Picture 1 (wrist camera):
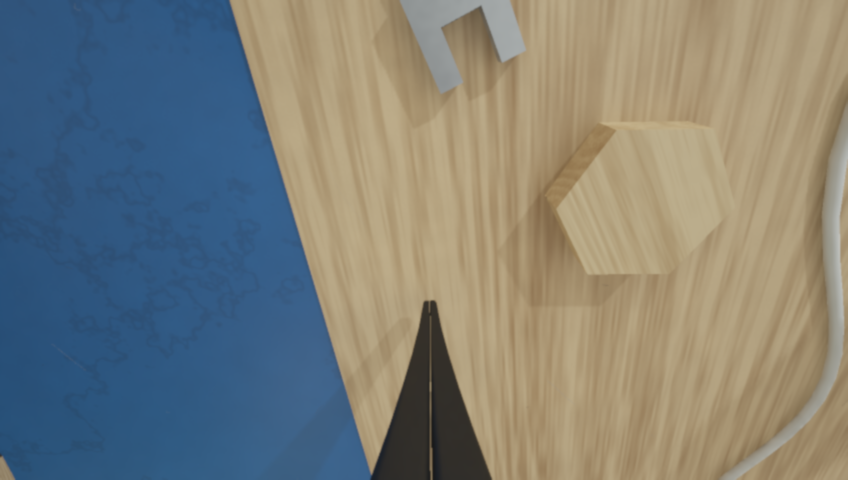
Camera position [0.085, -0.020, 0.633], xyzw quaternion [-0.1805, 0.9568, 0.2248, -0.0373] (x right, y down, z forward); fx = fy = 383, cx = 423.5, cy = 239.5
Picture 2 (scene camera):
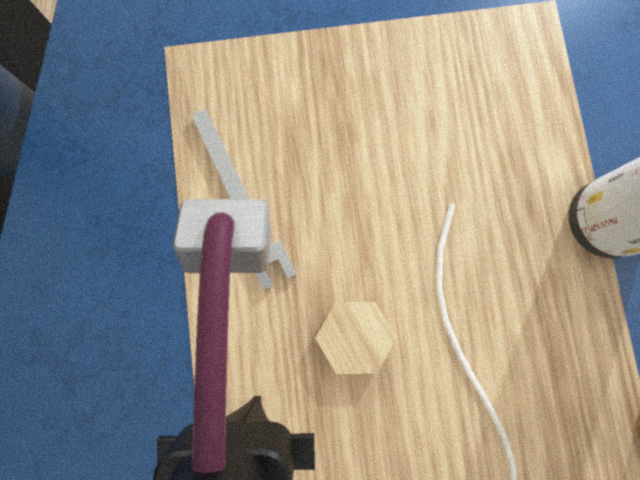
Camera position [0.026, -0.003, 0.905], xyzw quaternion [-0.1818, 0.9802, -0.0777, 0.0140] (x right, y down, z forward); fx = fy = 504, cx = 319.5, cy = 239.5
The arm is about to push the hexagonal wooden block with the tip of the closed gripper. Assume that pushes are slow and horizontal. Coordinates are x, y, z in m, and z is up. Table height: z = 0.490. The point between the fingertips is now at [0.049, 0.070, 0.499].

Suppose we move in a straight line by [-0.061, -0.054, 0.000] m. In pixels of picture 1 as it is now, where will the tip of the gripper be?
[624, 246]

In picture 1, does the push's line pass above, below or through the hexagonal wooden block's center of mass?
Below it

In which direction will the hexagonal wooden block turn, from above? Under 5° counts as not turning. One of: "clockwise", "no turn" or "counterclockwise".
counterclockwise

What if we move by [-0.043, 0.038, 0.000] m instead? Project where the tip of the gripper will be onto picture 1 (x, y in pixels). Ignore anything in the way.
[483, 390]

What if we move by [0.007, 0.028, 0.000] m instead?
[393, 346]
